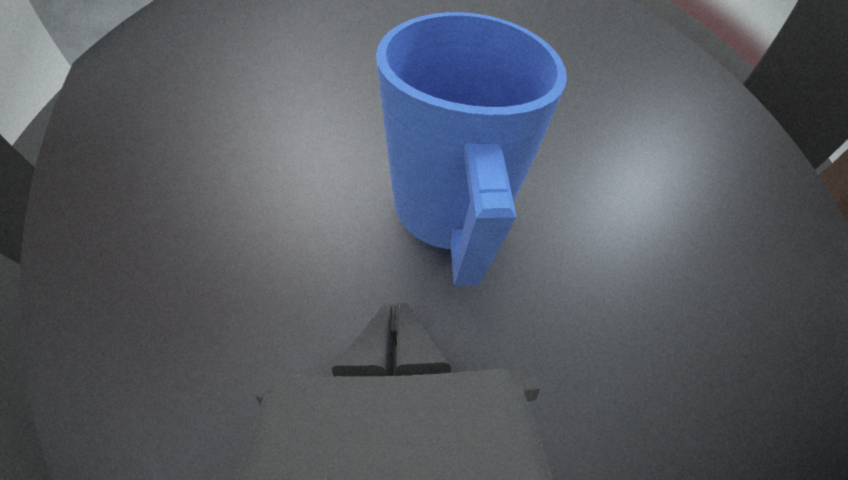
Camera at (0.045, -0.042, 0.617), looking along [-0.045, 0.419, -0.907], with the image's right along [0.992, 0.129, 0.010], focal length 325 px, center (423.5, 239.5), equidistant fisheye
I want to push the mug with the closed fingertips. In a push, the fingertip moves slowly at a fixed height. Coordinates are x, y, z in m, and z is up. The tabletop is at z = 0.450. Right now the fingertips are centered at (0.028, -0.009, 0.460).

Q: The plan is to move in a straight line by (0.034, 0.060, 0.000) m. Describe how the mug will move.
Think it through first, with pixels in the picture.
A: The push goes from (396, 311) to (474, 214).
In the picture, it goes mostly up.
The center of mass is at (461, 157). Projected to the push's height, it's at (454, 195).
The push's line passes right of the center of mass.
Pushing up, right of the center of mass, turns it counterclockwise.
Answer: It slides, and turns counterclockwise by about 35° (seen from above).
